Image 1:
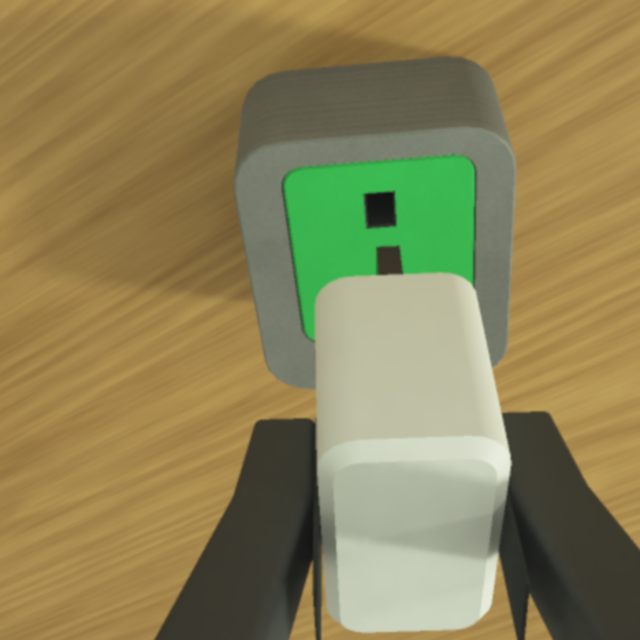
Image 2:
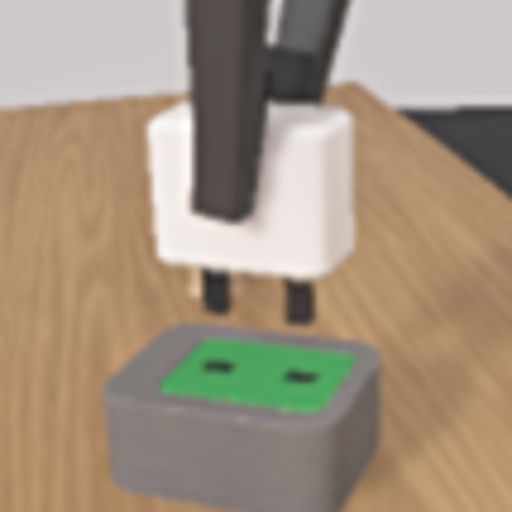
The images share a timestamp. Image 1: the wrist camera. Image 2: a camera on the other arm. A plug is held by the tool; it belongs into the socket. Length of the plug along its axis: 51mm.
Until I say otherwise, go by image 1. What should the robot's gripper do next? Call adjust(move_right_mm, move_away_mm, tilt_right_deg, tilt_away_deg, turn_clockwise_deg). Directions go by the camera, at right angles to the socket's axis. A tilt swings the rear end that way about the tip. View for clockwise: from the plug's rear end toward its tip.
adjust(0.0, 0.3, -1, 0, -3)
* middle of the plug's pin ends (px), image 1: x=387, y=306
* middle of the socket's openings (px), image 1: x=383, y=257
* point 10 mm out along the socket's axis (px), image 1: x=386, y=291
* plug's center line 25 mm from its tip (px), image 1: x=397, y=411
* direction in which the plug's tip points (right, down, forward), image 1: [-0.01, -0.65, 0.76]
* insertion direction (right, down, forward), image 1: [0.01, -0.65, 0.76]
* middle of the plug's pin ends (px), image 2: x=258, y=317
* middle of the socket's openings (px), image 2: x=259, y=371
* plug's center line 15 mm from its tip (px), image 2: x=255, y=260
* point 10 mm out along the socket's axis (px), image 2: x=257, y=335
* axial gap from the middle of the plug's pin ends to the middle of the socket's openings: 15 mm
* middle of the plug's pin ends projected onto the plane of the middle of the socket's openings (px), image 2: x=260, y=371
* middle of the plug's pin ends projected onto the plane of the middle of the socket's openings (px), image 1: x=383, y=255
